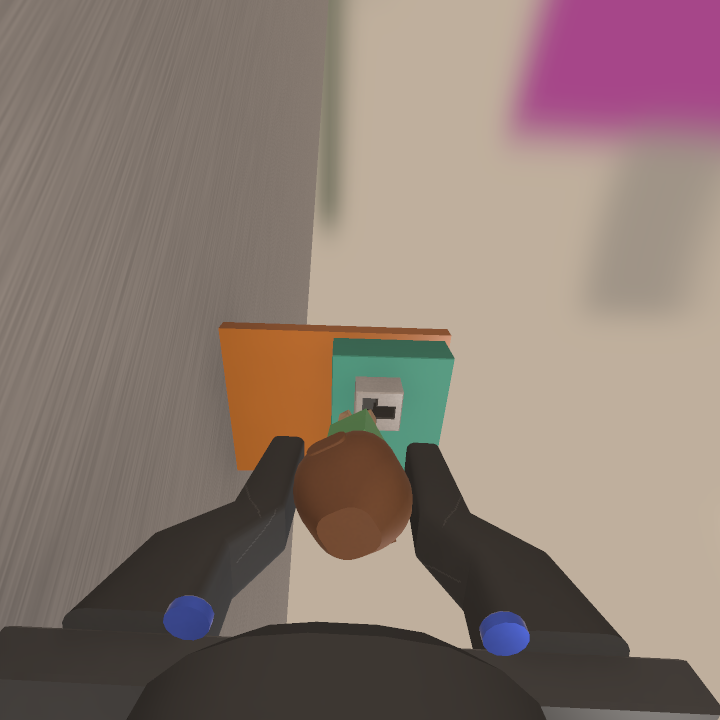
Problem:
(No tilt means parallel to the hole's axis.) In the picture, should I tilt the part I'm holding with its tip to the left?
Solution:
Yes
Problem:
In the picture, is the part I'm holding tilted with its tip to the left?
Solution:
No
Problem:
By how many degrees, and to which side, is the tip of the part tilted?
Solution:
4° to the right
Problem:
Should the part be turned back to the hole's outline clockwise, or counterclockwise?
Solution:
clockwise
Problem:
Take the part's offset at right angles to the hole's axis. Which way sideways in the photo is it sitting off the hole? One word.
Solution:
left
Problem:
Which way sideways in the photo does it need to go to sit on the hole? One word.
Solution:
right
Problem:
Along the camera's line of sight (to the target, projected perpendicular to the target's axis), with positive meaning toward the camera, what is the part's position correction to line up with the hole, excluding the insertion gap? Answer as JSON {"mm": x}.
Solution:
{"mm": -6.4}
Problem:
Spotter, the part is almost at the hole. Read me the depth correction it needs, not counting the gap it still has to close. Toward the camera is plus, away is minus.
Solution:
-6.4 mm
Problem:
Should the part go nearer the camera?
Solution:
No
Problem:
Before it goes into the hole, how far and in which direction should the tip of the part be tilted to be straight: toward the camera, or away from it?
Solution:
9° toward the camera
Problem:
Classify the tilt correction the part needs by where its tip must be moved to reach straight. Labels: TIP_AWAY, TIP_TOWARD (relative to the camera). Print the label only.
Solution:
TIP_TOWARD
